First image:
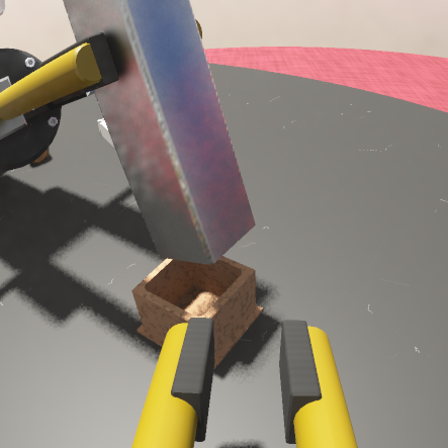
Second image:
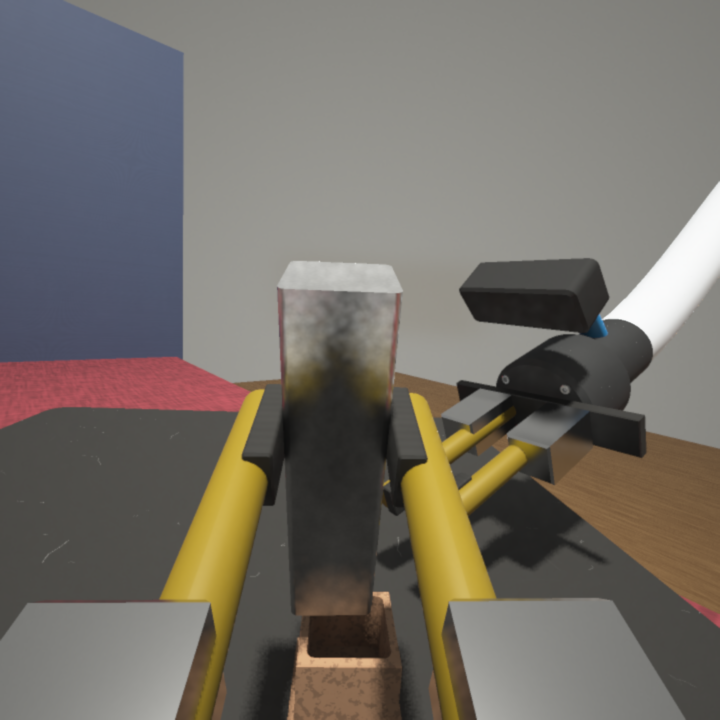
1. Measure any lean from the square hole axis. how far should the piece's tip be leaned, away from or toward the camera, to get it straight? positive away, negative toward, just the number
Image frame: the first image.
+14°
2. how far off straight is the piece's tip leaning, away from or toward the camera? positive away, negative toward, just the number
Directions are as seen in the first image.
-14°
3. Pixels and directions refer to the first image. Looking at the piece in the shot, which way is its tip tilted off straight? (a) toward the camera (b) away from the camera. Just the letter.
a
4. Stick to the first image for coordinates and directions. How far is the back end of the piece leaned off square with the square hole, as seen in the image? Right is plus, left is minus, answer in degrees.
-12°
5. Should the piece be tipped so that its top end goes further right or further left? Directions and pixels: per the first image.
right
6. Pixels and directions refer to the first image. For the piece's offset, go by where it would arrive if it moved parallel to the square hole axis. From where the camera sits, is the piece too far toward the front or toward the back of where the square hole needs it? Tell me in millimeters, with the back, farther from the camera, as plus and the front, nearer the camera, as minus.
+2 mm
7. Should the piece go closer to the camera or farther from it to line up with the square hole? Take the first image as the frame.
Closer
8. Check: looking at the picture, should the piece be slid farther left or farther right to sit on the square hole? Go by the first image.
Farther left
